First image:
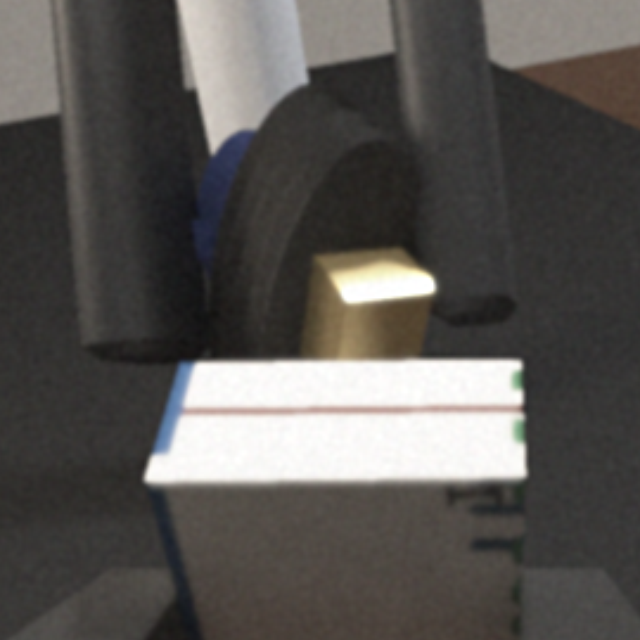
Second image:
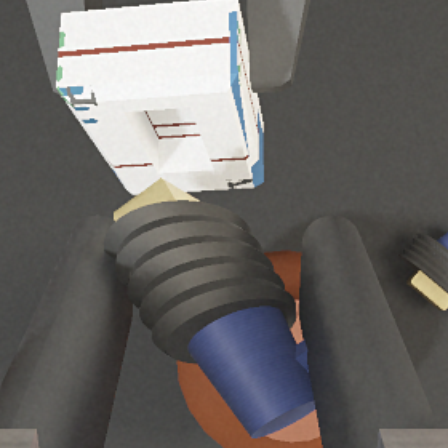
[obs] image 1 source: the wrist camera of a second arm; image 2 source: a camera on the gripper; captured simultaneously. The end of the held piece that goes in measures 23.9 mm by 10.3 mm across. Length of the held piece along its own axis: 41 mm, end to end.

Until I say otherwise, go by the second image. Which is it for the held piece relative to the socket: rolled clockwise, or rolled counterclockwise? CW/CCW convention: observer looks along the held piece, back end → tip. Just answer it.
Counterclockwise
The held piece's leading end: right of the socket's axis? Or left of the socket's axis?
Left
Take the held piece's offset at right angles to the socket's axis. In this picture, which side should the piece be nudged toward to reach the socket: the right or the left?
It should be nudged toward the right.
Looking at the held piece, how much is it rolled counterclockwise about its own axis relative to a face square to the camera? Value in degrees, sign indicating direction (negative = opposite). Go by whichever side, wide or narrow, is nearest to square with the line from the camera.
14
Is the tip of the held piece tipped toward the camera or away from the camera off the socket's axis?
Away
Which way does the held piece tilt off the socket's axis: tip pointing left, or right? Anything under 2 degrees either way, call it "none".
Left
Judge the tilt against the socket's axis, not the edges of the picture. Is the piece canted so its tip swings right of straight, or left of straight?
Left
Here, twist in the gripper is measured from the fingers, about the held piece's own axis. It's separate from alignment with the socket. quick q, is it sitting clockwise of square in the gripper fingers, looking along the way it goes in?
no
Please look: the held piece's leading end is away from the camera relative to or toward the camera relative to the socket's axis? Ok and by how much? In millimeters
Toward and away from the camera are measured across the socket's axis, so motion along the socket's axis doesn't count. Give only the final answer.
Toward, 1.5 mm
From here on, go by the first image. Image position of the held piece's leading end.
(375, 386)
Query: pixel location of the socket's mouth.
(362, 490)
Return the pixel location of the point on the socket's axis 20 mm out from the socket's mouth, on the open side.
(376, 359)
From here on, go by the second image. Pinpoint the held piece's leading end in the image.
(166, 210)
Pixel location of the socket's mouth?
(172, 143)
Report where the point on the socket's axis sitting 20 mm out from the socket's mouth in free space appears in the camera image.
(170, 248)
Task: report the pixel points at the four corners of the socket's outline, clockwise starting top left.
(123, 112), (189, 107), (213, 170), (157, 173)
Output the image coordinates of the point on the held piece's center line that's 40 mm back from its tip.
(284, 411)
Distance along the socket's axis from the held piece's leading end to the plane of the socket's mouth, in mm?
13.6 mm
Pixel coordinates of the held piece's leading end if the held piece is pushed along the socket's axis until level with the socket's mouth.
(168, 139)
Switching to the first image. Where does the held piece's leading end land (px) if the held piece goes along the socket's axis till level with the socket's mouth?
(365, 478)
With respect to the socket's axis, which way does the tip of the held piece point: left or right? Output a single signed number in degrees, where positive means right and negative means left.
29
